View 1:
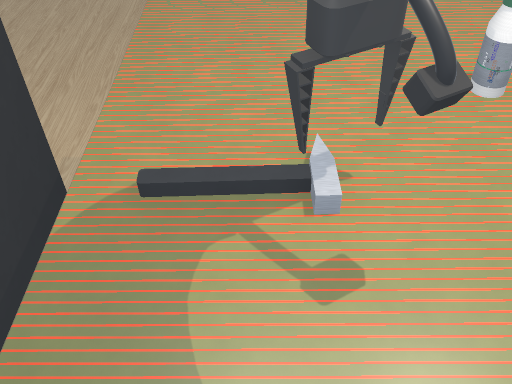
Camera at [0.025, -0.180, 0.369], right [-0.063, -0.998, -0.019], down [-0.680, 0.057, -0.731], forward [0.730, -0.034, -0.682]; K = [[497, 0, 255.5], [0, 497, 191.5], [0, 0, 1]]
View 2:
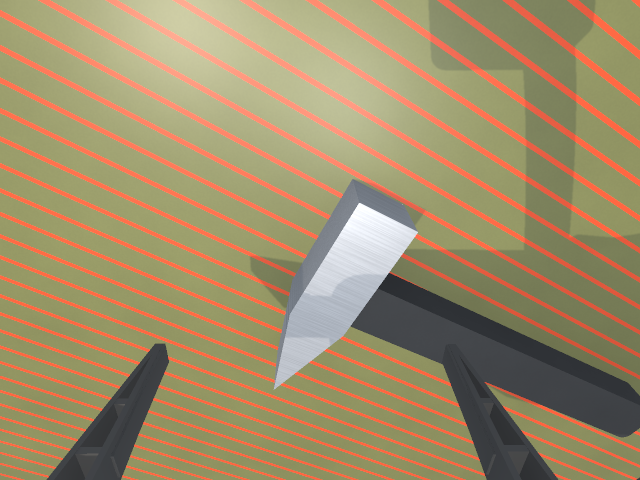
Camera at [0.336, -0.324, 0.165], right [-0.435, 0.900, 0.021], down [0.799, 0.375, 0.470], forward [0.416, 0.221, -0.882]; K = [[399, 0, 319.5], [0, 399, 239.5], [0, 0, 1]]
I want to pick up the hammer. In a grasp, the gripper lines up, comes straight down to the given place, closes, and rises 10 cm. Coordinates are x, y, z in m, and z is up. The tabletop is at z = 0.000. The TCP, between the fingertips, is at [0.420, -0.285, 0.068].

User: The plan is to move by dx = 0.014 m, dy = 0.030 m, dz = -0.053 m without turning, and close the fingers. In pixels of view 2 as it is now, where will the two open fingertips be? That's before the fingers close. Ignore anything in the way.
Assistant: [257, 311] and [446, 312]

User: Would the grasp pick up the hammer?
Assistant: No.

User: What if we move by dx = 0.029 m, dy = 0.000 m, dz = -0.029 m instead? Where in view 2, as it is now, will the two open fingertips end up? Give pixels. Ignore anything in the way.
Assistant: [170, 350] and [383, 350]

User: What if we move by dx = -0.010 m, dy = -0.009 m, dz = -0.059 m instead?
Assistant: [196, 232] and [400, 234]
